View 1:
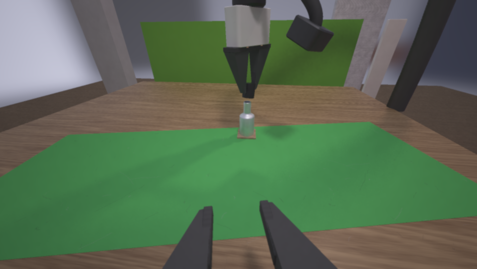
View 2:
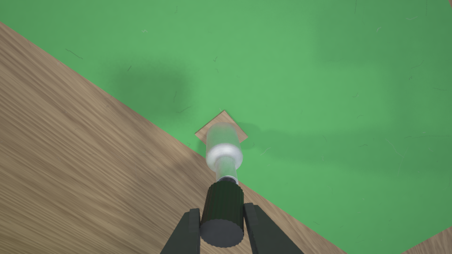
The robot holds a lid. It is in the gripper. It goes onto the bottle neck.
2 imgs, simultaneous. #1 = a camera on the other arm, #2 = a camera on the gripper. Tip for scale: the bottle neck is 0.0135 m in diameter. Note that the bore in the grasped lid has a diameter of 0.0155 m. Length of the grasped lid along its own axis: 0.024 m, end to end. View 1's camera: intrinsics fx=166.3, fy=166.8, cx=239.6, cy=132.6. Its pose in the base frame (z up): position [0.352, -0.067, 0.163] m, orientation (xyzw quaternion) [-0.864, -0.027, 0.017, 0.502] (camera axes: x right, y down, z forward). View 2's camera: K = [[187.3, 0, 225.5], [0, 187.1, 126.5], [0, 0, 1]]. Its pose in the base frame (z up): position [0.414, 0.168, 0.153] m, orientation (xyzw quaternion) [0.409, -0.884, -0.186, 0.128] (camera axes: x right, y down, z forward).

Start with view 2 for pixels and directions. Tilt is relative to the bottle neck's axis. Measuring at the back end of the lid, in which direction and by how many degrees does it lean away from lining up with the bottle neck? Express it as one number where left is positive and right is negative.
+9.1°
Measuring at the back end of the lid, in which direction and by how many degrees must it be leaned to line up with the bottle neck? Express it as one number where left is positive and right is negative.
-9.1°
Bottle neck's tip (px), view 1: (247, 101)
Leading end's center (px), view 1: (248, 97)
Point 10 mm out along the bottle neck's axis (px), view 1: (247, 96)
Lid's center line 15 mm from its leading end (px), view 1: (249, 88)
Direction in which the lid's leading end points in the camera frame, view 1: [-0.09, 0.92, 0.38]
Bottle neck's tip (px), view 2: (227, 184)
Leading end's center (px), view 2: (225, 194)
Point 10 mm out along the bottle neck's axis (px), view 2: (228, 197)
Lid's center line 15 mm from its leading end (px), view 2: (223, 217)
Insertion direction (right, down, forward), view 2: [-0.07, -0.43, 0.90]
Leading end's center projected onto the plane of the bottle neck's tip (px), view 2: (224, 184)
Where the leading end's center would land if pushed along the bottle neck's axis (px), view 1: (247, 101)
